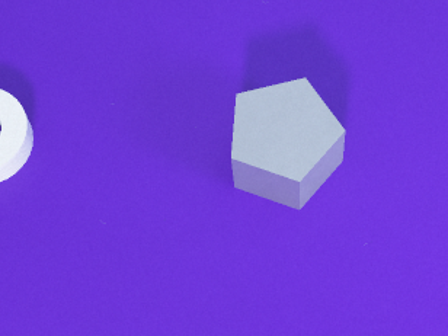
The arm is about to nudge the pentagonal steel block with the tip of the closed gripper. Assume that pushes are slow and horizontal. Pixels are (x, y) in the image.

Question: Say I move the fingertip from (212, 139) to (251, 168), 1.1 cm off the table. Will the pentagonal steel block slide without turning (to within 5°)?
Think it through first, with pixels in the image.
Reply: In the image, it goes mostly right.
The center of mass is at (283, 143). Projected to the push's height, it's at (284, 150).
The push's line passes below the center of mass.
Pushing right, below the center of mass, turns it counterclockwise.
Answer: No.
